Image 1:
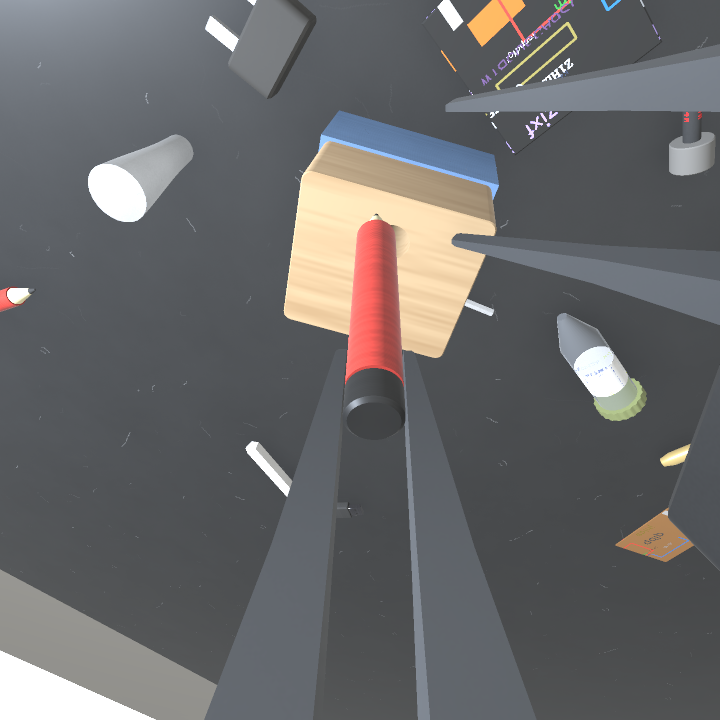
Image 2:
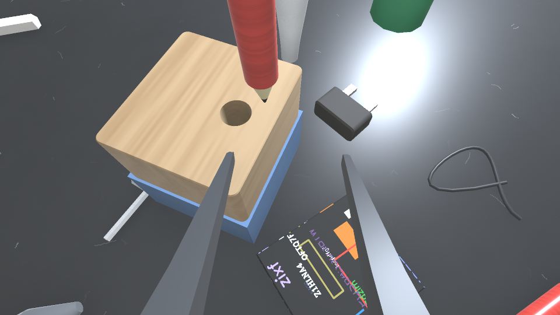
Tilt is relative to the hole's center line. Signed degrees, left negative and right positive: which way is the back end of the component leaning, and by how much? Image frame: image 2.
-2°

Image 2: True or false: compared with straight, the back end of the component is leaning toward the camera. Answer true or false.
true

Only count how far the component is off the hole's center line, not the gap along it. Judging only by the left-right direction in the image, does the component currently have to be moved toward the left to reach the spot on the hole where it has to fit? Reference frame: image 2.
Yes

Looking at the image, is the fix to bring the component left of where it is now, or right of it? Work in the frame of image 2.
The fix is to bring it left.

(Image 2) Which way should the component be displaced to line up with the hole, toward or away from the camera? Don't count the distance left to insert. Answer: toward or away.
toward

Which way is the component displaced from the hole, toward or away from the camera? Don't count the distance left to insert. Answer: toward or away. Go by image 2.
away
